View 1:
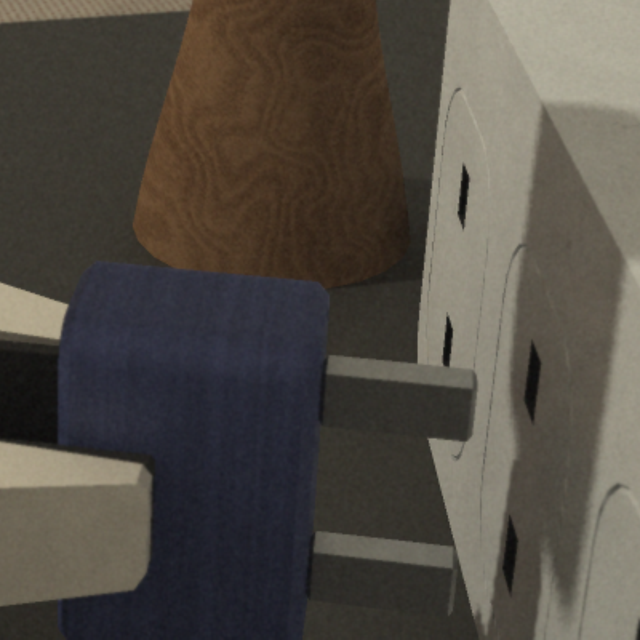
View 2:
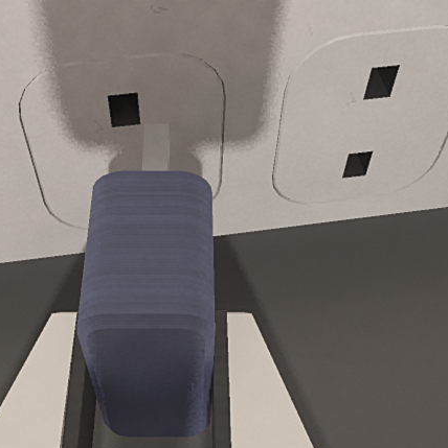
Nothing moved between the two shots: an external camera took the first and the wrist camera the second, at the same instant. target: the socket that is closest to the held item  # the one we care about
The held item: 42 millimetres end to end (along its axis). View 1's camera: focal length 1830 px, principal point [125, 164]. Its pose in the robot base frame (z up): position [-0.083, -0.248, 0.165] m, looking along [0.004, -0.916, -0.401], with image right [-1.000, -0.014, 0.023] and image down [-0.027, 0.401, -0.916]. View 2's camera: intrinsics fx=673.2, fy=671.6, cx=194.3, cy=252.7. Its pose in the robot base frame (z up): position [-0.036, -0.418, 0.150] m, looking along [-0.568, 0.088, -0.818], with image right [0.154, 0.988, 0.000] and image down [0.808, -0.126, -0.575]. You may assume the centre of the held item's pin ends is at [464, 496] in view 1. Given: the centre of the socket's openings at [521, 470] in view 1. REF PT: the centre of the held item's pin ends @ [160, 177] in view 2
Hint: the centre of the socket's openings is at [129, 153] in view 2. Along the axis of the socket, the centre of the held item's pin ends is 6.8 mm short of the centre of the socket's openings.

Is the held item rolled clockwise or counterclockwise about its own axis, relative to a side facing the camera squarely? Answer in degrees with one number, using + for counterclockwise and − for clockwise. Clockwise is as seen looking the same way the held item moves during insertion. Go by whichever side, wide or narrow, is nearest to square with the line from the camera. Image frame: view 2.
+4
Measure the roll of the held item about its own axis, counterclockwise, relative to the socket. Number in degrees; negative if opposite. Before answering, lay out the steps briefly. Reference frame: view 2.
Across its leading end, its midline runs from [149, 177] to [171, 177]
Matched to the socket, that would run from [149, 177] to [171, 177]
So it's rolled about 0°
=> 0
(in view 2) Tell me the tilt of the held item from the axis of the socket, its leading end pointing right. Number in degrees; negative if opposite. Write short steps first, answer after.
Leading end at [160, 177]
30 mm back along its center line: [154, 320]
If it were straight, that would be at [183, 317]
The difference has a component of 29.1 px left
At about 6.29 px/mm, that's 29.1 / 6.29 = 4.6 mm
Its back end leans asin(4.6 / 30) = 9° that way, so its leading end points right
=> +9
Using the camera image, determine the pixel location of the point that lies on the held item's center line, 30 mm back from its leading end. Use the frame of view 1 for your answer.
[182, 465]
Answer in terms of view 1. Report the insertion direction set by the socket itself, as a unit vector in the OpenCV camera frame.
[1.00, 0.03, 0.00]
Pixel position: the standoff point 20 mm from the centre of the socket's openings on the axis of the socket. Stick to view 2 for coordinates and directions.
[140, 237]
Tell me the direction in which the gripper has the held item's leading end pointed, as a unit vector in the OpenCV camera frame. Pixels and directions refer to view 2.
[0.00, -0.82, 0.57]
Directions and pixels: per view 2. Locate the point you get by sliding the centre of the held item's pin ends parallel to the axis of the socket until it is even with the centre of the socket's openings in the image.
[155, 151]
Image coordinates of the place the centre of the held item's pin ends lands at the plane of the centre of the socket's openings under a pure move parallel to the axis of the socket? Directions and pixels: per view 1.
[529, 497]
